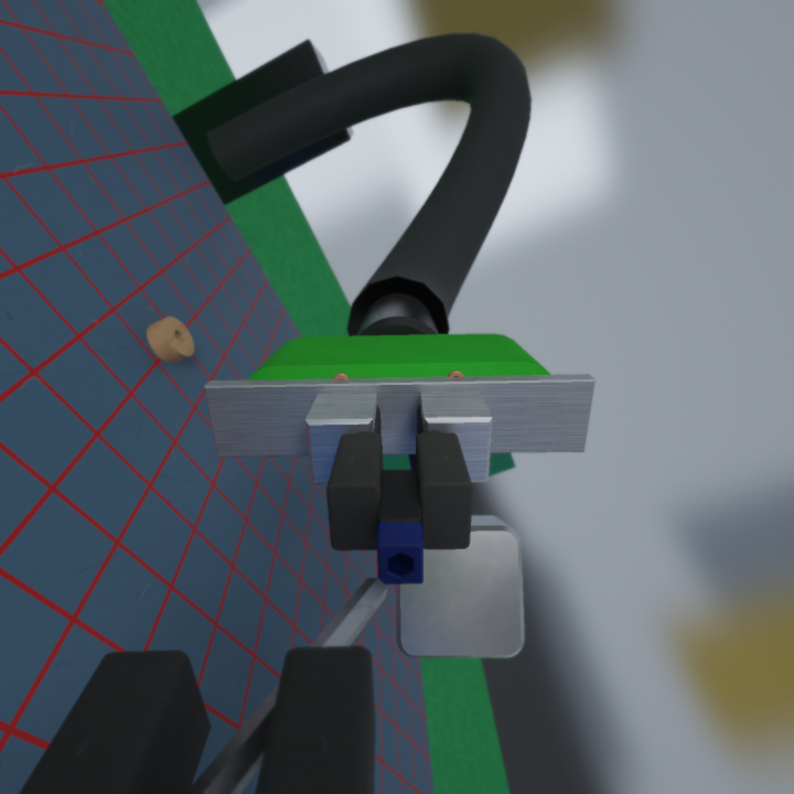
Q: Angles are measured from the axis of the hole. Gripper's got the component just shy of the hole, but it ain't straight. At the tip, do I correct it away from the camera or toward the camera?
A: Toward

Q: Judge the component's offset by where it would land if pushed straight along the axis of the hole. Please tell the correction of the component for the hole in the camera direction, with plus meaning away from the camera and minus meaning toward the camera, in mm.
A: -3.8 mm

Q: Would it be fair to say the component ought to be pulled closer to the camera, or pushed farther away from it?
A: pulled

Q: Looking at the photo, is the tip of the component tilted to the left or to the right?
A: To the right.

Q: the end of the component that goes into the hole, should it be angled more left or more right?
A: left

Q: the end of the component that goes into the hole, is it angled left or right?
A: right

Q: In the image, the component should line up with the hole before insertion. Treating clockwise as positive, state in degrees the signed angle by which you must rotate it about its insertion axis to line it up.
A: -10°

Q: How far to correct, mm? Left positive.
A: -3.9 mm
